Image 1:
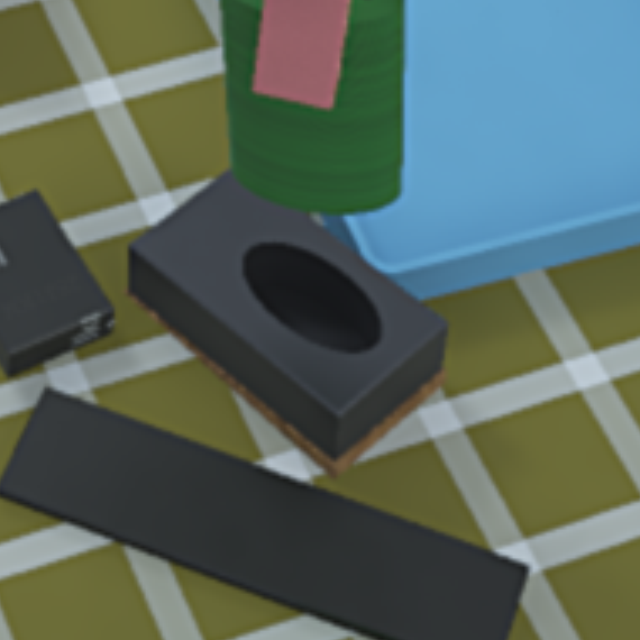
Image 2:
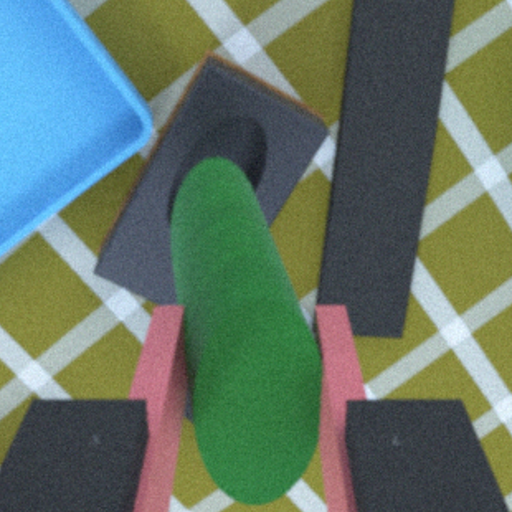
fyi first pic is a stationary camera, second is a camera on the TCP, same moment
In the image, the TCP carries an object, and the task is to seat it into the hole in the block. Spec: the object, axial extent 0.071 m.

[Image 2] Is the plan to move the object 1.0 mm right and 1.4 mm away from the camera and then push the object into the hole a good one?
No. That move goes the wrong way. Tilt the object's rear end 5° left and 3° toward the camera, pivoting on its tip. Turn it 30° clockwise, as seen from its rear end. Move the object 1.0 mm right and 1.4 mm toward the camera. Then slide it straight in.

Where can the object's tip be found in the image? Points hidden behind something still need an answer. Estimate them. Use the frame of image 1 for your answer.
(316, 175)

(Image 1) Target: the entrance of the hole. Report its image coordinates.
(311, 296)

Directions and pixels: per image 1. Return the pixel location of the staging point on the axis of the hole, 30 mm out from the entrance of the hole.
(317, 220)

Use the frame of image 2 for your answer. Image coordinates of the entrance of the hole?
(216, 180)

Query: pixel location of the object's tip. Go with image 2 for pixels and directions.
(216, 240)

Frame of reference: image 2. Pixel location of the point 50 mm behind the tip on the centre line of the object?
(243, 347)

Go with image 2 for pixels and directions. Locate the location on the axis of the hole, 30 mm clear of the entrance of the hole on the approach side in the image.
(218, 213)

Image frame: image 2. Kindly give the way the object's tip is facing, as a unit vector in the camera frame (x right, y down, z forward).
[-0.15, -0.52, 0.84]

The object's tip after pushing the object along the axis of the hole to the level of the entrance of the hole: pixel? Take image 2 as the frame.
(213, 185)

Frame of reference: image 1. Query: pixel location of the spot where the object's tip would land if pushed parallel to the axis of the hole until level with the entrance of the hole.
(306, 292)
